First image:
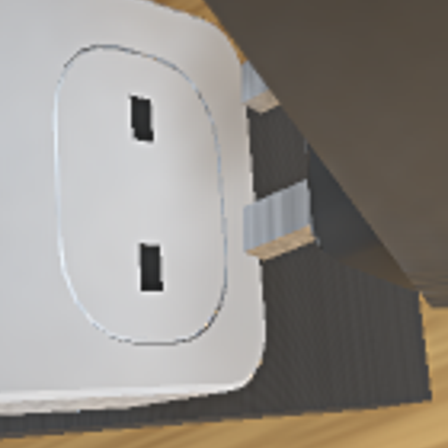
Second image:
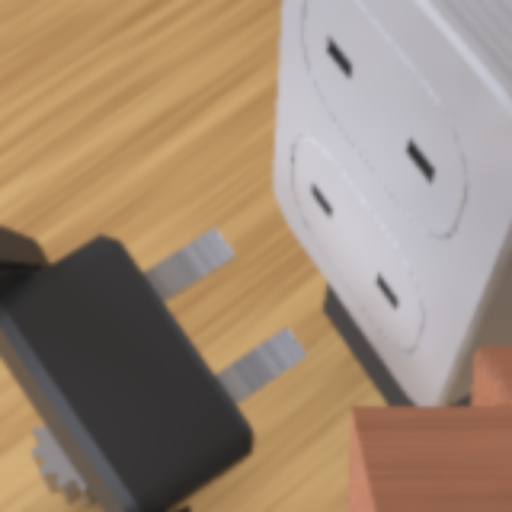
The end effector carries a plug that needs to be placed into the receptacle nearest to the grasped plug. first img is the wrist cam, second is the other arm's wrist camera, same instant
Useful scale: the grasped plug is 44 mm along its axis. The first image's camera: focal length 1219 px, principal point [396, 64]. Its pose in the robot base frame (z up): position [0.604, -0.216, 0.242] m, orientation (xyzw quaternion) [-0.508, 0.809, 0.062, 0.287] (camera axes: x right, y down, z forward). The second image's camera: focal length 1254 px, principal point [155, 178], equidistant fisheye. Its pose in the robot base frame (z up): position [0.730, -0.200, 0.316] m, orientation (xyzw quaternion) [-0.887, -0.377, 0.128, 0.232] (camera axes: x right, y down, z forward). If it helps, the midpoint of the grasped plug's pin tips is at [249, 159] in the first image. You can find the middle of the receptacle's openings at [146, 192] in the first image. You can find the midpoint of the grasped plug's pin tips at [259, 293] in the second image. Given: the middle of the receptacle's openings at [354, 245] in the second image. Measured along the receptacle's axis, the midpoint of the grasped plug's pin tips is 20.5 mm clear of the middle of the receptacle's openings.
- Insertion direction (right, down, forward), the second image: [0.87, -0.44, 0.21]
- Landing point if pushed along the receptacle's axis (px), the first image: [138, 190]

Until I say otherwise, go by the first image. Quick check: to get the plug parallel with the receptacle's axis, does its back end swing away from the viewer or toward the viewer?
Away
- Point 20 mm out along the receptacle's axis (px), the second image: [261, 296]

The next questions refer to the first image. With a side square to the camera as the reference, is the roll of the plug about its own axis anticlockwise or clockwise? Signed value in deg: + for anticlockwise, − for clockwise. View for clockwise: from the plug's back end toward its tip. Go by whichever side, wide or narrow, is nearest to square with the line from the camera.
-35

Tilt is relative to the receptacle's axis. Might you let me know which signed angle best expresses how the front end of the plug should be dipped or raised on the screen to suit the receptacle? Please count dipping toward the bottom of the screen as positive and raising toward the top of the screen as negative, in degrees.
-7°

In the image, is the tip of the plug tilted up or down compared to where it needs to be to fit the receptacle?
down

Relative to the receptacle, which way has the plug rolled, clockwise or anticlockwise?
Clockwise
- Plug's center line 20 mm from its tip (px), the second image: [168, 352]
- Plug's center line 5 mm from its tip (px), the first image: [276, 147]
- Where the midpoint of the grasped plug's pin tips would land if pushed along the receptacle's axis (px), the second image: [354, 241]
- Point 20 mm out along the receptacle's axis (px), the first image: [254, 162]
